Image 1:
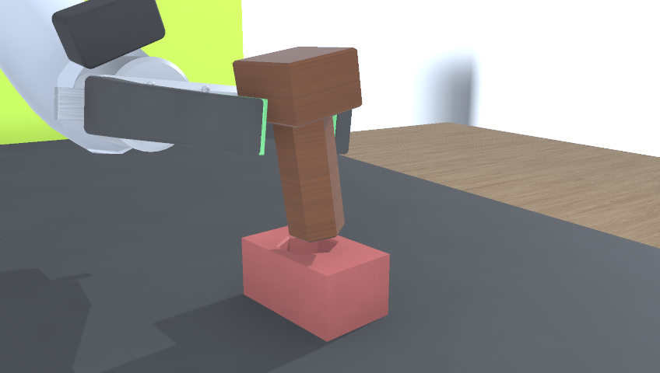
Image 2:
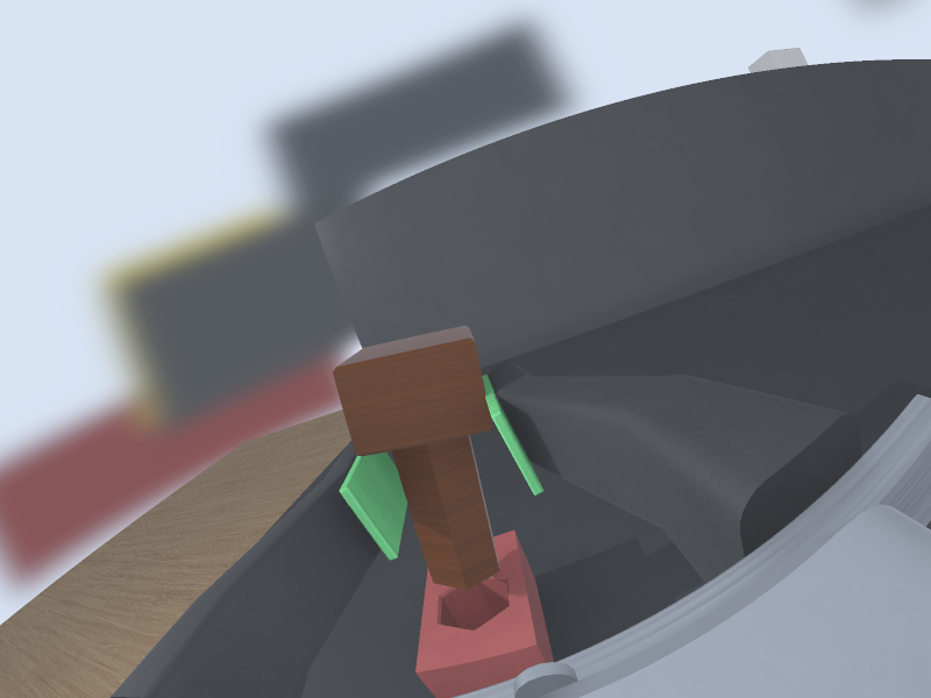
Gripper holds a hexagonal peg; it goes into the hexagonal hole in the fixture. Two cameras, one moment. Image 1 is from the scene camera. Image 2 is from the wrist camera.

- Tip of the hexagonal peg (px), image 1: (317, 231)
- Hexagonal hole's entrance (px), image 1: (307, 243)
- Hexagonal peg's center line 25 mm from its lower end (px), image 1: (311, 182)
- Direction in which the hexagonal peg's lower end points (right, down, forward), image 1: [0.11, 0.93, 0.35]
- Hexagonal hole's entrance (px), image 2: (473, 600)
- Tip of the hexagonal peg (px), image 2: (466, 568)
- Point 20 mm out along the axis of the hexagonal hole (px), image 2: (452, 560)
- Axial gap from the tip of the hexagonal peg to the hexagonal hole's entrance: 8.8 mm
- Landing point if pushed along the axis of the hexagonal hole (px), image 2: (474, 584)
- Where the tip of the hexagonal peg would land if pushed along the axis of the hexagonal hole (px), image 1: (317, 248)
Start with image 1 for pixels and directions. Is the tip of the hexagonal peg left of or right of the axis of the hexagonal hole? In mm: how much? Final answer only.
4.6 mm right
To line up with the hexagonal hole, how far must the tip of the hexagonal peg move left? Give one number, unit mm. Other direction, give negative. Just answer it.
+4.6
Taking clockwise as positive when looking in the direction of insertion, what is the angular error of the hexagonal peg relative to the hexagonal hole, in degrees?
-2°
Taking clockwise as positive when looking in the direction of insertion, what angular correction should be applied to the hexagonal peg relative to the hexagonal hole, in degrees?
2°
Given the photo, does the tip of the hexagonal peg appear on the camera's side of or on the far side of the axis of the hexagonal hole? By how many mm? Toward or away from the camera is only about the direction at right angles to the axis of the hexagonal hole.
6.9 mm to the camera's side
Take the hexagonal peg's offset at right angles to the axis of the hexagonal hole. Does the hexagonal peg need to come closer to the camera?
No.
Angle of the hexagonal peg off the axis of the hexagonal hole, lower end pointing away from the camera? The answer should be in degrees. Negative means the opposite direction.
+6
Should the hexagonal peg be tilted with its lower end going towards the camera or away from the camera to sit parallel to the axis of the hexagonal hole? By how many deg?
6° towards
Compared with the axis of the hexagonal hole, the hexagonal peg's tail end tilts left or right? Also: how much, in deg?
7° left
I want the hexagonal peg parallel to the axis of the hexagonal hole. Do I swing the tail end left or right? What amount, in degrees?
7° right
